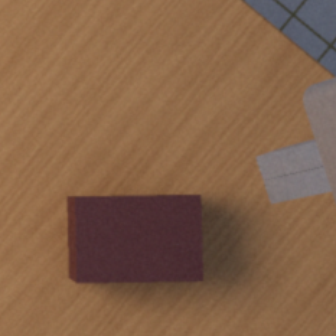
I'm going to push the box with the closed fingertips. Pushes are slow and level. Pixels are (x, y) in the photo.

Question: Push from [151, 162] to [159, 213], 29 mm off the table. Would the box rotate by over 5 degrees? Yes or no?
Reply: Yes
